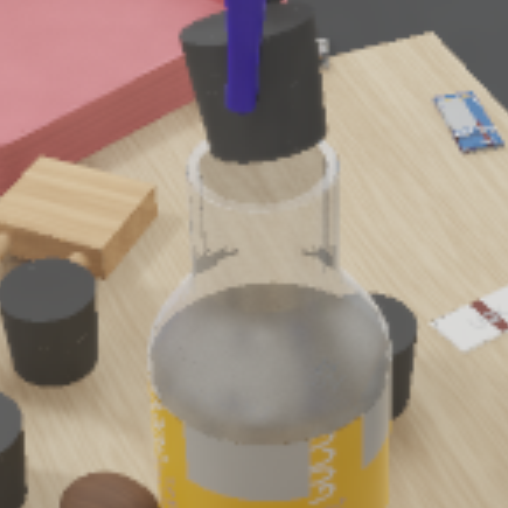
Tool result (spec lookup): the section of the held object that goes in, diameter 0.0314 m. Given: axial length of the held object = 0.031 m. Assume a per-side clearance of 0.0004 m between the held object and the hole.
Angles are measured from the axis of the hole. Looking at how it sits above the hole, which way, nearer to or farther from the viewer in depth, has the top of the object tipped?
Away from the viewer

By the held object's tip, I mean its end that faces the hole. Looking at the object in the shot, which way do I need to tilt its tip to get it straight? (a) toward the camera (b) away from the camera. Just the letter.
b

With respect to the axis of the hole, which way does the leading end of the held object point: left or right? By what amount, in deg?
9° right

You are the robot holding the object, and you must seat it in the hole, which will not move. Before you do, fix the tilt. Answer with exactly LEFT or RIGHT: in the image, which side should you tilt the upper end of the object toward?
RIGHT
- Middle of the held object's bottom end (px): (269, 141)
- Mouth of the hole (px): (262, 165)
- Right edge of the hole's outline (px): (327, 163)
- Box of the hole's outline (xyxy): [198, 129, 327, 204]
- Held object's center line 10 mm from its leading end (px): (261, 103)
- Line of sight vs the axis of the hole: 55°
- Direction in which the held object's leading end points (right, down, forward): [0.19, 0.90, 0.39]
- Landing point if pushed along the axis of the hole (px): (269, 161)
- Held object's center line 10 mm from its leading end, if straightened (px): (268, 107)
